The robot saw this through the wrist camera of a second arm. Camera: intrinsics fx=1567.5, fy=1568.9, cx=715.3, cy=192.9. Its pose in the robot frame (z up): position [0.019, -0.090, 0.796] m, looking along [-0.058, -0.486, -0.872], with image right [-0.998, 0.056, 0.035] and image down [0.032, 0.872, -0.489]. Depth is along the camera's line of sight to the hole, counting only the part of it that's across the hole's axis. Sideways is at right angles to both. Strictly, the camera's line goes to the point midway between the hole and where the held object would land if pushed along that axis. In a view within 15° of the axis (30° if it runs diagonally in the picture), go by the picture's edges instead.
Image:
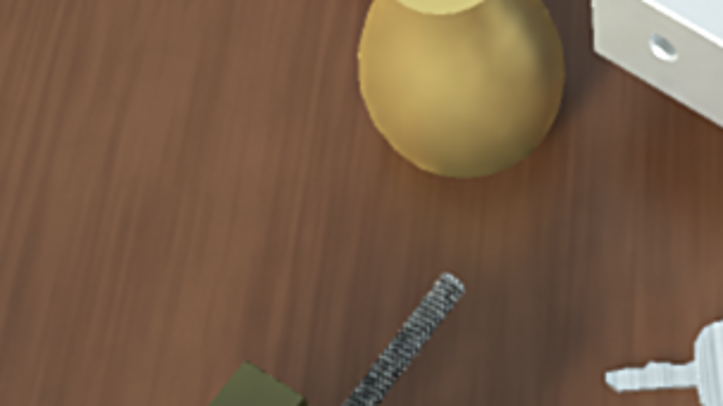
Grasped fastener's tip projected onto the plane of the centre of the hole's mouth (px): [656, 45]
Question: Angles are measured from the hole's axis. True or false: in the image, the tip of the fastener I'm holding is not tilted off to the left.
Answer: False
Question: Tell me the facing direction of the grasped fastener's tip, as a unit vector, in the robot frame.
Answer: [-0.57, -0.82, 0.03]
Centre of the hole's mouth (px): [662, 47]
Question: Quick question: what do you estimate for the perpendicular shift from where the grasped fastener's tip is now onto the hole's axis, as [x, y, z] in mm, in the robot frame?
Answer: [-1.4, 1.1, 0.7]
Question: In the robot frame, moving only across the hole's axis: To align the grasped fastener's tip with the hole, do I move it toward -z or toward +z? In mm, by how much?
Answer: 0.7 mm +z
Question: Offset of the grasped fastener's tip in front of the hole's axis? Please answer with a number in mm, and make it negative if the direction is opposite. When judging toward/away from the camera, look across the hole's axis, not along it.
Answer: -1.3
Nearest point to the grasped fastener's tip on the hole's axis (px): [461, 284]
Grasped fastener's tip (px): [454, 281]
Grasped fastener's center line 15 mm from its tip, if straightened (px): [406, 338]
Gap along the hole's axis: 70.6 mm
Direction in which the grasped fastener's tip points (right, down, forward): [0.52, -0.75, 0.40]
